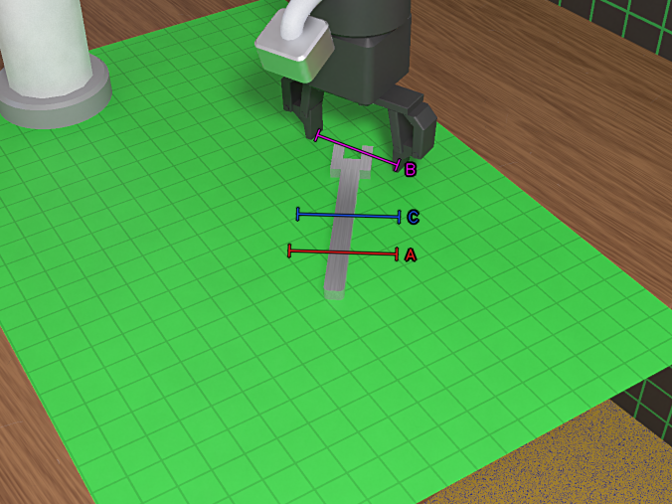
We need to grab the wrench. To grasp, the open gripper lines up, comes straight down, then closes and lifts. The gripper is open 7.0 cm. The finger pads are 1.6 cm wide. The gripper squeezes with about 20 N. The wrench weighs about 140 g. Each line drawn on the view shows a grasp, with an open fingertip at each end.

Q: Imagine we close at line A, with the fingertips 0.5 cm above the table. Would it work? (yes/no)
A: yes
